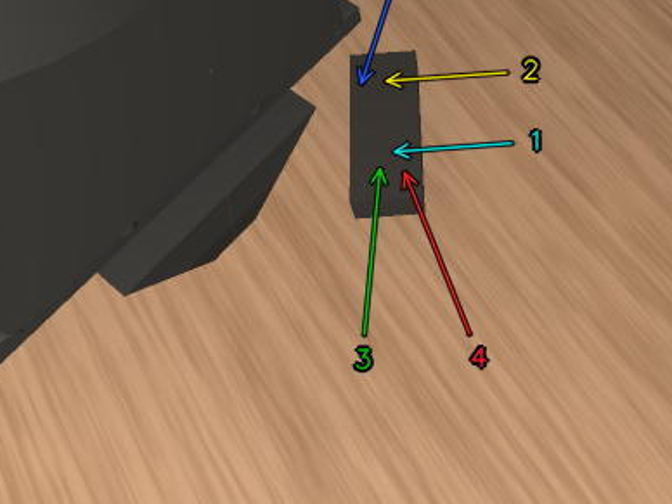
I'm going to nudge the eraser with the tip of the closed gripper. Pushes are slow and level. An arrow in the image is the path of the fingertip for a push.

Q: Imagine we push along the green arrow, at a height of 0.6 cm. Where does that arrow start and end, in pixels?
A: From (364, 335) to (380, 169)

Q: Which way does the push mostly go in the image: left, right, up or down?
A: up

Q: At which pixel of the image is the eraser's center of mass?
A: (386, 131)

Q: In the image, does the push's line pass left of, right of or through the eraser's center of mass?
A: Through it

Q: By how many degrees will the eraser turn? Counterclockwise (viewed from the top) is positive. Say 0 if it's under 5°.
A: 0
